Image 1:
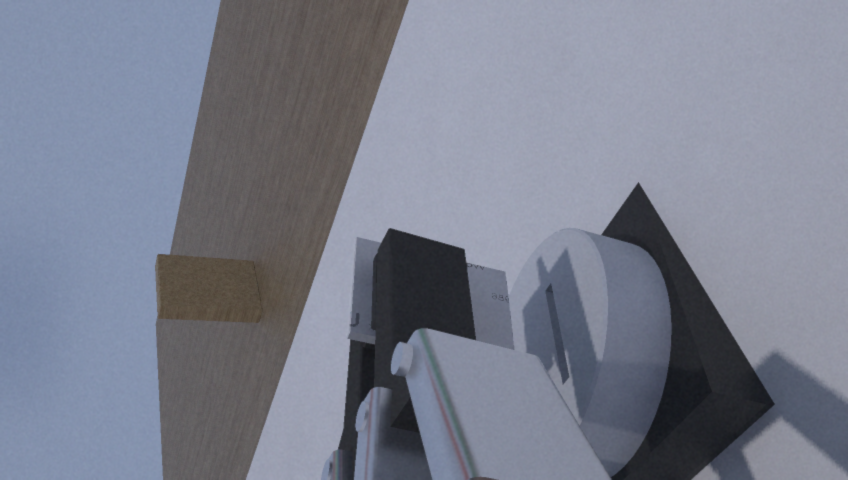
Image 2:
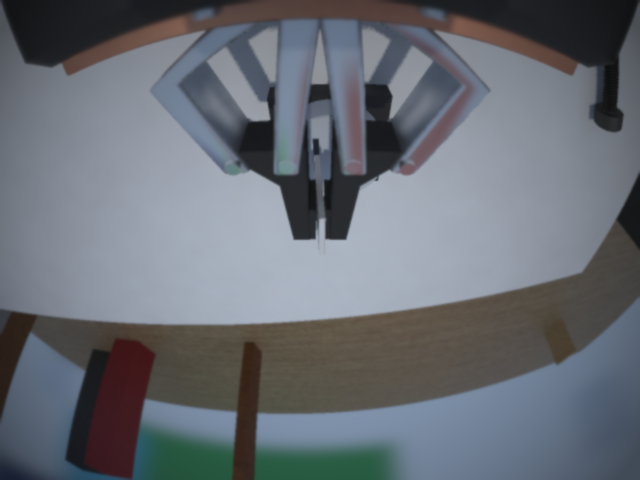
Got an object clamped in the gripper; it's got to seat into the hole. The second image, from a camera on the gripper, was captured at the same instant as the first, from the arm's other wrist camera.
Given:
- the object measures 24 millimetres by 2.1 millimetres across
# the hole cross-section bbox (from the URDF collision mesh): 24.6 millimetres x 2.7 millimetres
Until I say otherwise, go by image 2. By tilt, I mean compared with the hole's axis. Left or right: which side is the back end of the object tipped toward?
Right

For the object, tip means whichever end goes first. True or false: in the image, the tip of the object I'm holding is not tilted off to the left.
False
